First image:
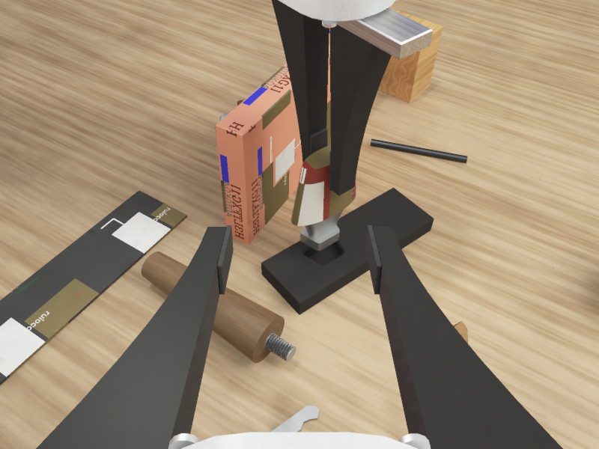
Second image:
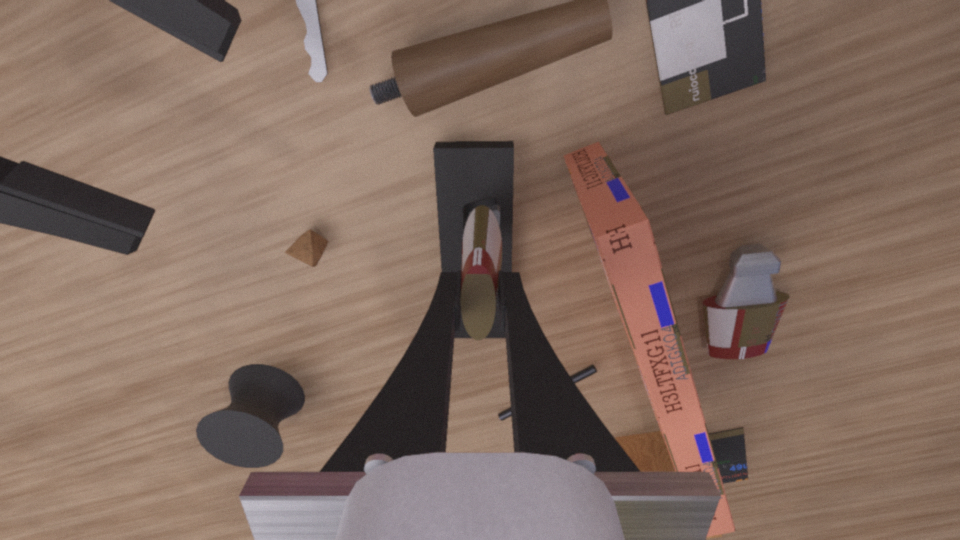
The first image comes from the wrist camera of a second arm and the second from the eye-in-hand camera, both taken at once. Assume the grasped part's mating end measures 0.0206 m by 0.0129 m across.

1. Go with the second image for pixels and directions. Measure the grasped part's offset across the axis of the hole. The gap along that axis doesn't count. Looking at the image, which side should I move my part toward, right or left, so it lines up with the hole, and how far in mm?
Left, 2 mm
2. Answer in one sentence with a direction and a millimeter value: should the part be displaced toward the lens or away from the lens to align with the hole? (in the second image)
It should be displaced 2 mm away from the lens.
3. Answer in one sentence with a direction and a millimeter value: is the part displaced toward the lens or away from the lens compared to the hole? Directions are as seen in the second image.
It is displaced 2 mm toward the lens.
